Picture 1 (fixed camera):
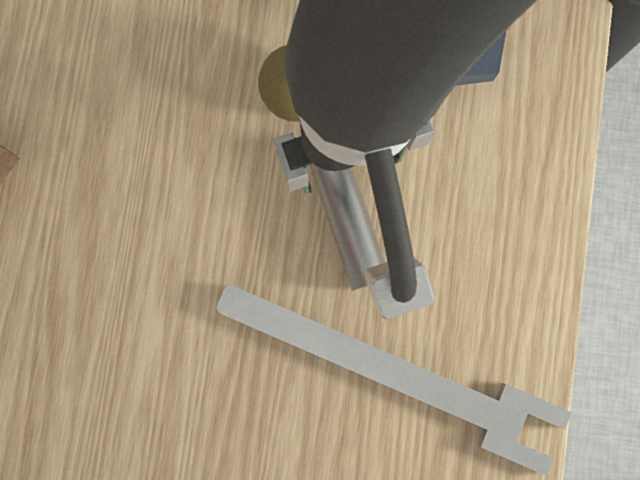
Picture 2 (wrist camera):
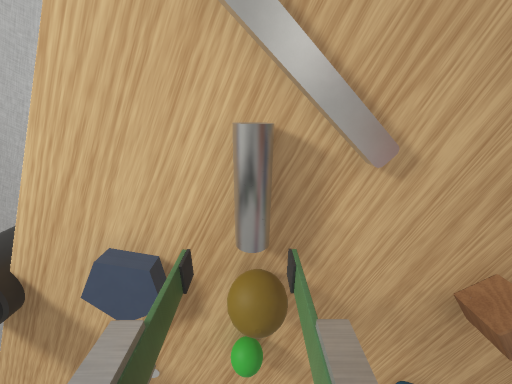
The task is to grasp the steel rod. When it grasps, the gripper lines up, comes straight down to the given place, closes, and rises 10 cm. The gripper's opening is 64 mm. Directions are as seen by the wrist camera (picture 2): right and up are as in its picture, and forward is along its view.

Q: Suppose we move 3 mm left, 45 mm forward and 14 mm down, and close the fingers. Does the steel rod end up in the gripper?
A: No

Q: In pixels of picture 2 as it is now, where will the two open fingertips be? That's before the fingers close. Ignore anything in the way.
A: (204, 260) and (276, 260)
